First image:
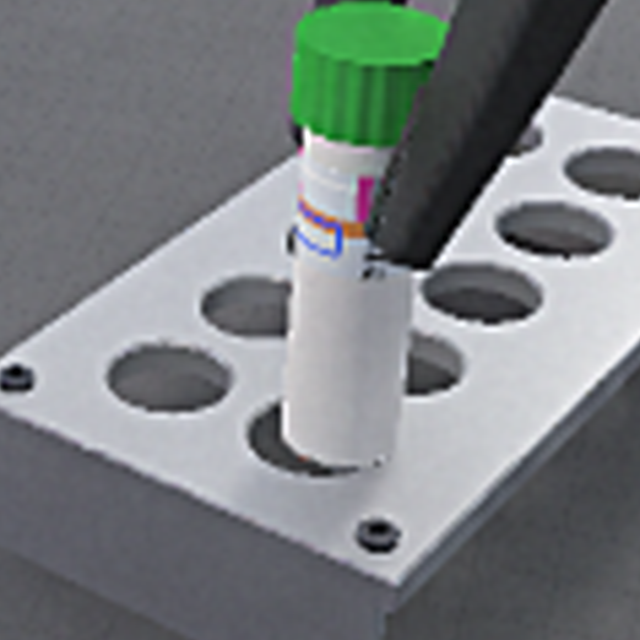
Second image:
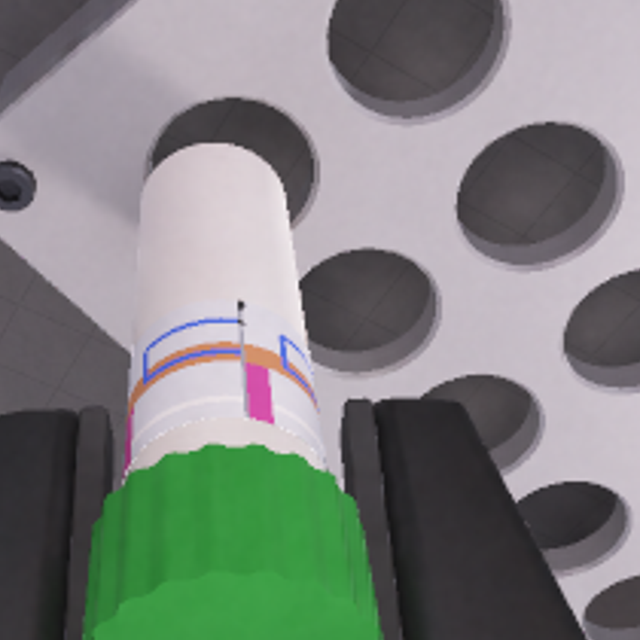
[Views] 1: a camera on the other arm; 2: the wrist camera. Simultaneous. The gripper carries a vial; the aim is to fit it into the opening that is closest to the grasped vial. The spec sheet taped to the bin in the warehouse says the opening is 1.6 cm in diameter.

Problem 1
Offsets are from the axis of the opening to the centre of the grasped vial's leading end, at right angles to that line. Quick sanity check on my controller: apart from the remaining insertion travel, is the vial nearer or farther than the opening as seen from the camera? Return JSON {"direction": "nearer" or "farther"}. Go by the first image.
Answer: {"direction": "nearer"}

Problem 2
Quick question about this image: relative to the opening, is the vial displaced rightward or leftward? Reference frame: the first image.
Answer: It's displaced rightward.

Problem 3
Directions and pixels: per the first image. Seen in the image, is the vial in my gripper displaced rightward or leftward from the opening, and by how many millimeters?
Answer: Rightward, 3.1 mm

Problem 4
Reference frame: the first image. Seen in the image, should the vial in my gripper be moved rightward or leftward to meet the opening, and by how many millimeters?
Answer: Leftward, 3.1 mm
